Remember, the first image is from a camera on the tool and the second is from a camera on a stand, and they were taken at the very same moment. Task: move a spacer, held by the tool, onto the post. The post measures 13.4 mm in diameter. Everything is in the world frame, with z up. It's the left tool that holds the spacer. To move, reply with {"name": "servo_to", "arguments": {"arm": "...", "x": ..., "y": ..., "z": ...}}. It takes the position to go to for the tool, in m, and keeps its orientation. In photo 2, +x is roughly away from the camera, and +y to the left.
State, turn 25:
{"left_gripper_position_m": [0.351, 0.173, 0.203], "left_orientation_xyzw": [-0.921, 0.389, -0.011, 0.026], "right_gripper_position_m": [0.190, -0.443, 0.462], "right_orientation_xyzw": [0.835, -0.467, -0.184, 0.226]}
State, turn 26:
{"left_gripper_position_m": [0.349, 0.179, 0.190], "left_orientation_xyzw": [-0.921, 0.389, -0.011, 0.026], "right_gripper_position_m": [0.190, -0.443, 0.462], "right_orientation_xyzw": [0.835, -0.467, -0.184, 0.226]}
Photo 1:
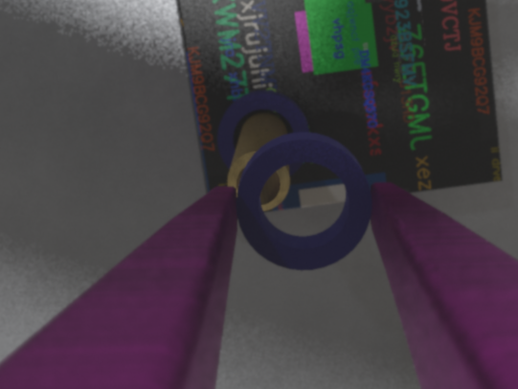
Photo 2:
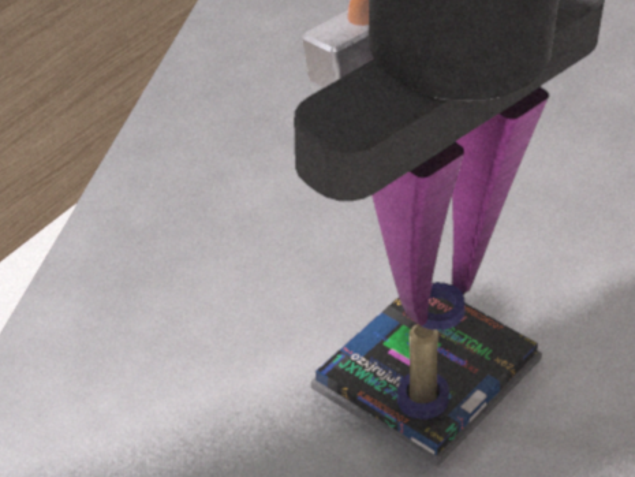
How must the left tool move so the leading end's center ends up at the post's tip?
{"name": "servo_to", "arguments": {"arm": "left", "x": 0.343, "y": 0.186, "z": 0.183}}
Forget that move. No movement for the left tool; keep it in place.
{"name": "servo_to", "arguments": {"arm": "left", "x": 0.349, "y": 0.179, "z": 0.190}}
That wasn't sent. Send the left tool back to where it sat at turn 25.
{"name": "servo_to", "arguments": {"arm": "left", "x": 0.351, "y": 0.173, "z": 0.203}}
